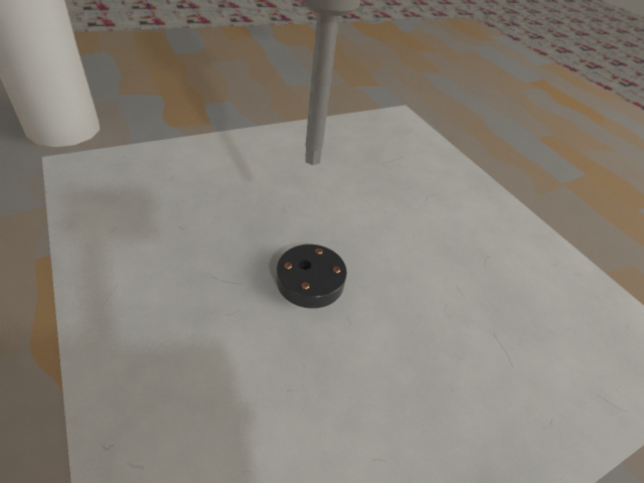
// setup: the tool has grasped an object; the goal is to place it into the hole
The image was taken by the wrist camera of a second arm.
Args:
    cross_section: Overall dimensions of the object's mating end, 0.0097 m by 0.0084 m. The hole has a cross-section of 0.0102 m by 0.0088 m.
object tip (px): (312, 161)
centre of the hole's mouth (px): (305, 264)
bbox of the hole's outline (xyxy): [298, 259, 311, 269]
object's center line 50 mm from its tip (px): (321, 74)
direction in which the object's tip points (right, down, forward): [-0.12, 0.70, 0.71]
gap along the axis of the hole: 87 mm
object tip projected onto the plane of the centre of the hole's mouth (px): (301, 262)
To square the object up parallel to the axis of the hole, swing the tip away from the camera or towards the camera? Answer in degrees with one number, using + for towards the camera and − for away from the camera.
0
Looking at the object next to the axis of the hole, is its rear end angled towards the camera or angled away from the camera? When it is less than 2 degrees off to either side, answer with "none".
none
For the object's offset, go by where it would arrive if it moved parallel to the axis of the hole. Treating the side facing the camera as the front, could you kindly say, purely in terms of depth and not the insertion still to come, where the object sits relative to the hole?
Behind it
